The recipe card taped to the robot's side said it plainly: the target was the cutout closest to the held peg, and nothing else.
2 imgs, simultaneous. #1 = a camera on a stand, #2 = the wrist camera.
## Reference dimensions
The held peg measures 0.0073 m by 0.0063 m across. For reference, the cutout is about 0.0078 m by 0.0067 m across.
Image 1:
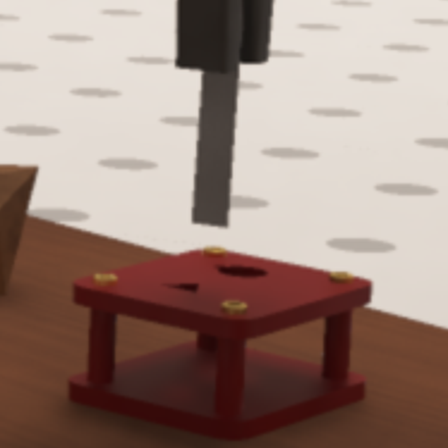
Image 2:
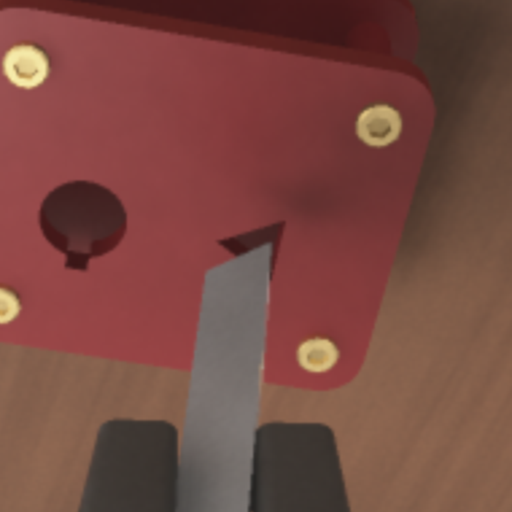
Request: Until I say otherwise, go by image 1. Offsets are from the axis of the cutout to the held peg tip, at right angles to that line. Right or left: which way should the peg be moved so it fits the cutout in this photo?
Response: left
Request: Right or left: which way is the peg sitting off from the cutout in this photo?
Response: right
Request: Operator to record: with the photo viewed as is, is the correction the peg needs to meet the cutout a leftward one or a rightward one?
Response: Leftward
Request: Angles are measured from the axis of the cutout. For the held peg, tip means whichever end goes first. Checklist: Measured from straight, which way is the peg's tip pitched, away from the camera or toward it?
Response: The tip is pitched 3° toward the camera.
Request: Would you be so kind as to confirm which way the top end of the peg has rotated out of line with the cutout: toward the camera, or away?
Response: Away
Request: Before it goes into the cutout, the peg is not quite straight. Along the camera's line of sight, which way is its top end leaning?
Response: Away from the camera
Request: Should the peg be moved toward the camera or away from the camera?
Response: away from the camera
